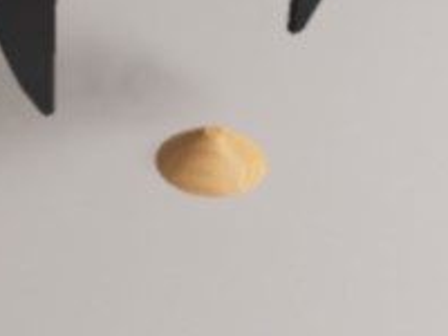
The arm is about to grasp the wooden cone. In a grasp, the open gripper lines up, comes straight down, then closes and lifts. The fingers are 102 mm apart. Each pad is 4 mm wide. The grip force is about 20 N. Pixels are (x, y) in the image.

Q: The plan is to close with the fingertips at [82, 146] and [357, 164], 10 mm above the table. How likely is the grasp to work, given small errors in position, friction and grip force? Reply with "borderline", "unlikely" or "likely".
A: unlikely
